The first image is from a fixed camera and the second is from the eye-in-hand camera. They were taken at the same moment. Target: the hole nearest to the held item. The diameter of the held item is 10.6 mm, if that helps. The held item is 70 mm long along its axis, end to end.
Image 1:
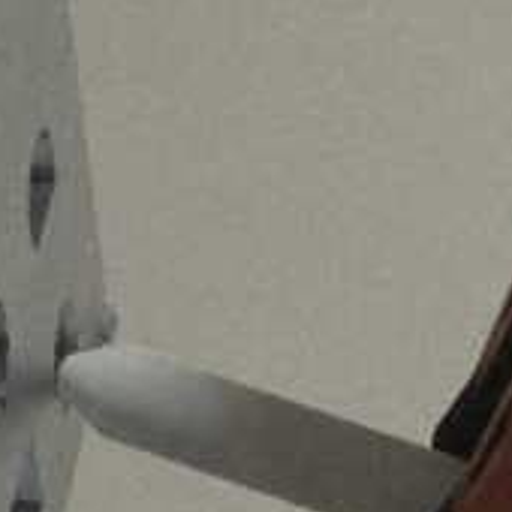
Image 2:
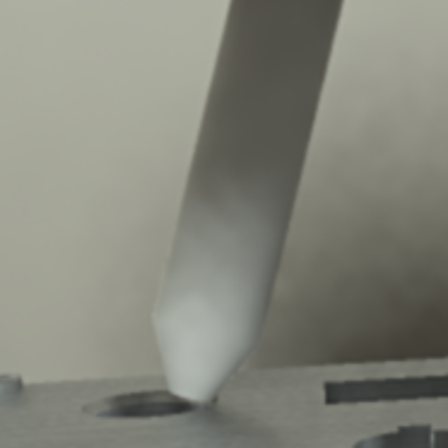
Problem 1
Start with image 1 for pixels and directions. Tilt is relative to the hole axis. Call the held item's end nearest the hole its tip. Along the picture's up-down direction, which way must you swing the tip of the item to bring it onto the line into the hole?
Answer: Downward
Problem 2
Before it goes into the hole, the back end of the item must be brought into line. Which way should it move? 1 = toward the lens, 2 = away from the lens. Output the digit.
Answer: 2
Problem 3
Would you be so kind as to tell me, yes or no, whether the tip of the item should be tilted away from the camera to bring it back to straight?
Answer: No
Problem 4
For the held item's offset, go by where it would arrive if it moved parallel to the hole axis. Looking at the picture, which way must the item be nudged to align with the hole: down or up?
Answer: Up
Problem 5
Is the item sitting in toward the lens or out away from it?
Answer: in
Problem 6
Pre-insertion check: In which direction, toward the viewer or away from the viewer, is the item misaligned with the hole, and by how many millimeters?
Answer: Toward the viewer, 3.8 mm
